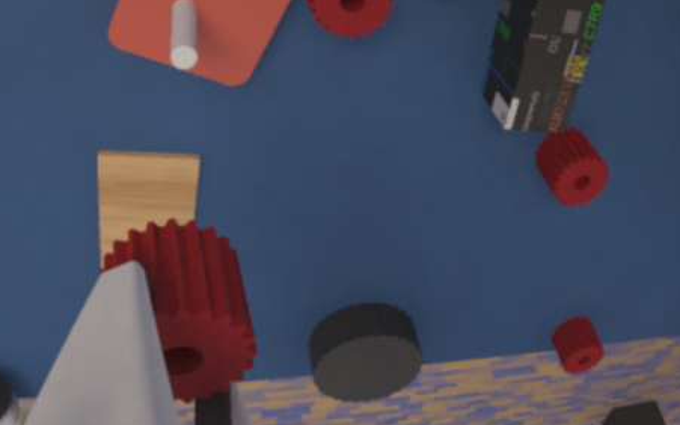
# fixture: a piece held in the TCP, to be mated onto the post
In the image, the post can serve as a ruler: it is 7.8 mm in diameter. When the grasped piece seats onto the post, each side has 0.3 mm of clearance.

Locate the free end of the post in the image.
(184, 58)
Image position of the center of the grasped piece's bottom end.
(170, 271)
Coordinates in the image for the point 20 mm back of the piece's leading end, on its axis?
(178, 348)
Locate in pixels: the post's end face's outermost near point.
(184, 49)
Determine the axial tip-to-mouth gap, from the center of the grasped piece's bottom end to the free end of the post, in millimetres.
81.1 mm
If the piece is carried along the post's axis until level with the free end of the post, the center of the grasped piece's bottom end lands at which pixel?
(174, 79)
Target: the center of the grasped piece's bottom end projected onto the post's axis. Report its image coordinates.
(184, 245)
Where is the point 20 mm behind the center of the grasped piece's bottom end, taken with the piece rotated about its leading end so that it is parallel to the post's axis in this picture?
(168, 349)
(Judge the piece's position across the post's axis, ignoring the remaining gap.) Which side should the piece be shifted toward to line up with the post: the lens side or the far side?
the lens side
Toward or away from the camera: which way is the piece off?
Away from the camera
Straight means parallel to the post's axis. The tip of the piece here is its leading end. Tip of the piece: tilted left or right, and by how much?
Left by 5°
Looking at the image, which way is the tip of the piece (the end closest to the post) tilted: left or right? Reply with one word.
left
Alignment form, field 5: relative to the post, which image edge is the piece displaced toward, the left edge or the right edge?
Left edge
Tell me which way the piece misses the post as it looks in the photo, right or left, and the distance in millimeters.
Left, 2.9 millimeters
